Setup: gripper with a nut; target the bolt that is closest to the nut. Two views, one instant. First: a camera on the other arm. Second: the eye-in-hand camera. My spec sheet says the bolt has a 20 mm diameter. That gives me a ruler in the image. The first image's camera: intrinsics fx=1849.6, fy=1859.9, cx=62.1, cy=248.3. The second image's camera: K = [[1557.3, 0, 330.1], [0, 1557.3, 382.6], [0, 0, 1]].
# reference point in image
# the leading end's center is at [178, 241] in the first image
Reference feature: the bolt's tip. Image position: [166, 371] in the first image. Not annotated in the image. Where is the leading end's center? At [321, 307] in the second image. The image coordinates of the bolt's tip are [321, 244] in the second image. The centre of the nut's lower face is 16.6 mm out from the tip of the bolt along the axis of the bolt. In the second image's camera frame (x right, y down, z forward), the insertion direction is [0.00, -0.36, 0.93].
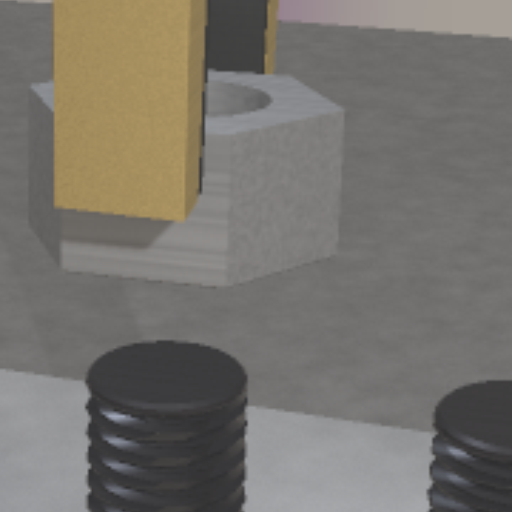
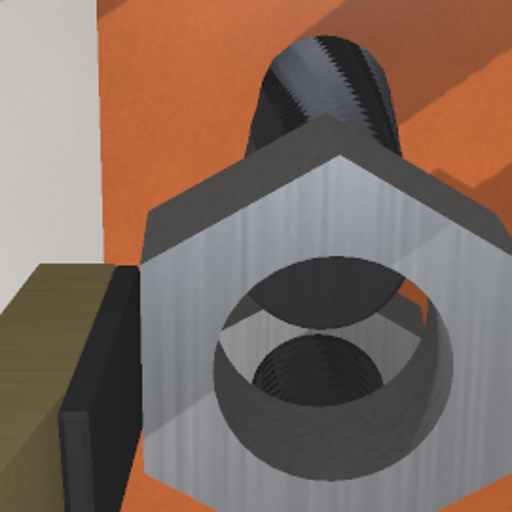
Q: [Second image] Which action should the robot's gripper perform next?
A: Tilt the nut's tail end 4° left, pivoting on its leading end. Move the nut 1.3 mm to the near side. Then push it straight on.
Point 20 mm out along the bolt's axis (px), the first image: [168, 212]
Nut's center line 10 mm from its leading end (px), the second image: [328, 343]
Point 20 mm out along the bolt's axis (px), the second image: [320, 305]
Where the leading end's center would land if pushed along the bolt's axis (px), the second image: [321, 256]
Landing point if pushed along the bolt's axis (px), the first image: [177, 372]
